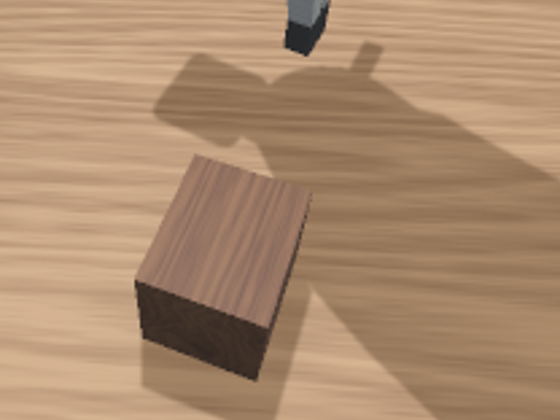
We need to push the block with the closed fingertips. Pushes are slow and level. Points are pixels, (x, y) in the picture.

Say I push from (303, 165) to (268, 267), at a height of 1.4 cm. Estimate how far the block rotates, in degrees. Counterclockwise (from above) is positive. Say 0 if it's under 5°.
-25
